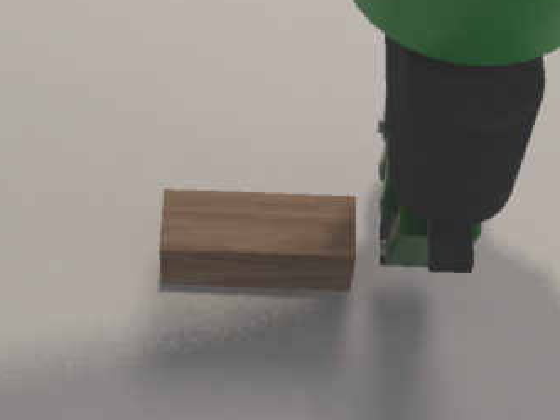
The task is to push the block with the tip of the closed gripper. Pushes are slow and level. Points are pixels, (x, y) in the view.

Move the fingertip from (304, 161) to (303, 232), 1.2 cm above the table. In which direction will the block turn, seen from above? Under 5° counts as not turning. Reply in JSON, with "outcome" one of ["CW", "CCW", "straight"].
{"outcome": "CW"}
